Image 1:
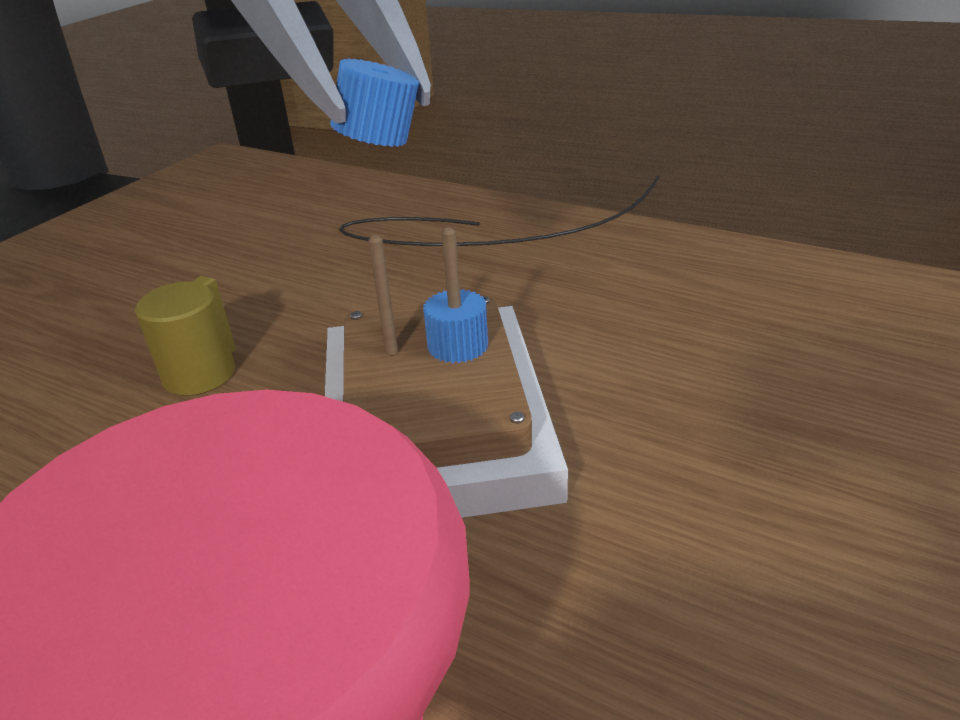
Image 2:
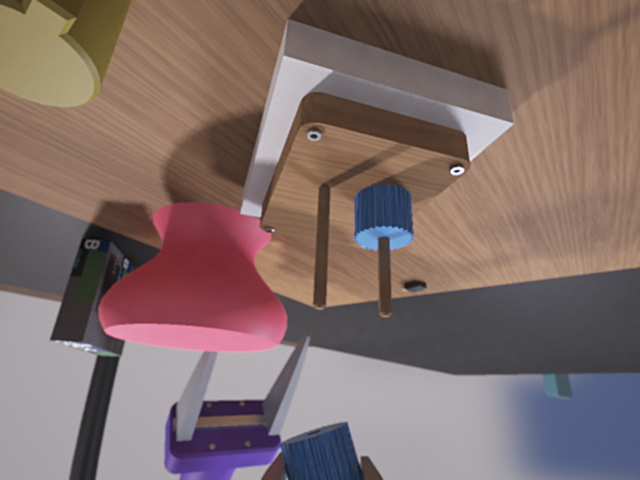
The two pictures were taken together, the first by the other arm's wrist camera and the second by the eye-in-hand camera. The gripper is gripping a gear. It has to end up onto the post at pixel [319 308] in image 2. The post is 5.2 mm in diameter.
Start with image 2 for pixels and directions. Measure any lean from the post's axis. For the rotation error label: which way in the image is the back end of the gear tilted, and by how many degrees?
Right, 18°

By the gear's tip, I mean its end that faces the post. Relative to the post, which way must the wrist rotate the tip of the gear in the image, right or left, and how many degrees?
Right, 18 degrees

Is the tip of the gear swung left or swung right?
It's swung left.

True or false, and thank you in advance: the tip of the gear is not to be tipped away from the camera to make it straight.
False

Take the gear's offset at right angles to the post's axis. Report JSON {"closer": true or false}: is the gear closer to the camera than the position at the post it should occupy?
{"closer": false}
